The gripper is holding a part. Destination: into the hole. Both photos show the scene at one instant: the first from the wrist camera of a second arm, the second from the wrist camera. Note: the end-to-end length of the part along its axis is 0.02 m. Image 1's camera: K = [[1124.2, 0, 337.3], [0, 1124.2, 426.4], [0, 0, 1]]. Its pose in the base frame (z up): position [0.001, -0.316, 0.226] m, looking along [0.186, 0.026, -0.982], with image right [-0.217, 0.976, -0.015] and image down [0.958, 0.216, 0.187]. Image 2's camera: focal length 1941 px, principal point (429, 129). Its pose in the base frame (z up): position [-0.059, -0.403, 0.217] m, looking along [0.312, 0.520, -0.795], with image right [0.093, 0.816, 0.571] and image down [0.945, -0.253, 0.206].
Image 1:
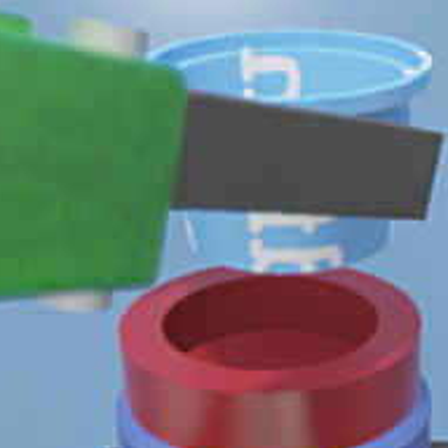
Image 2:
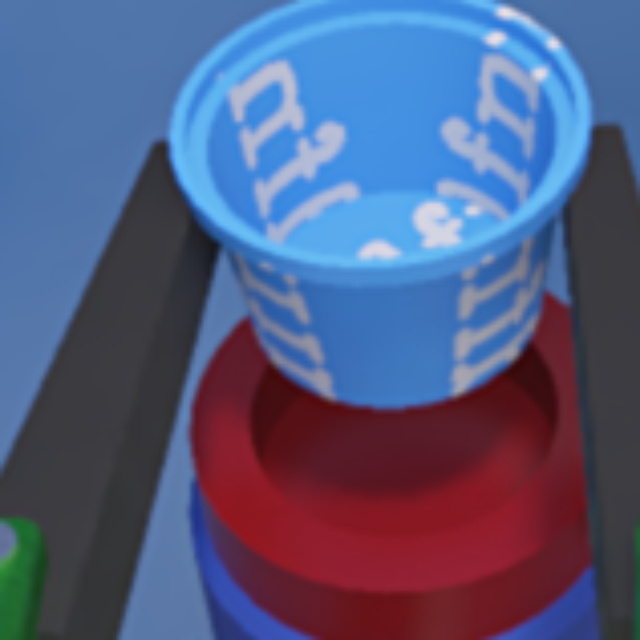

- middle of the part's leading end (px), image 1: (290, 231)
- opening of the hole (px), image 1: (270, 319)
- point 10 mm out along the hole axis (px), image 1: (267, 243)
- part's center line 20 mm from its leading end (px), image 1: (285, 64)
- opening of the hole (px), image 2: (403, 409)
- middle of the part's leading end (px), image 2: (396, 293)
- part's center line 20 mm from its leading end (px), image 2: (380, 118)
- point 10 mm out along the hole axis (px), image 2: (396, 332)
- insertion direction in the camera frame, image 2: [0.05, 0.74, 0.67]
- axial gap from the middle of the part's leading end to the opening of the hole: 10.2 mm
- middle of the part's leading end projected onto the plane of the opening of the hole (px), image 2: (404, 371)
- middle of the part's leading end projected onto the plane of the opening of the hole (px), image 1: (293, 307)
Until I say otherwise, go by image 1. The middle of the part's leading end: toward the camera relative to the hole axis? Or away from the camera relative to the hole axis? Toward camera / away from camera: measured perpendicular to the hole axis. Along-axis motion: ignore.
away
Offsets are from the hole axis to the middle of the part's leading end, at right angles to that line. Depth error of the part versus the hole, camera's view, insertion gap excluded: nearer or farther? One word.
farther
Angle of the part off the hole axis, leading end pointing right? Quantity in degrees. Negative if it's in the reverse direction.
0
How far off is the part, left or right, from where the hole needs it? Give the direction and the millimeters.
2.9 mm right
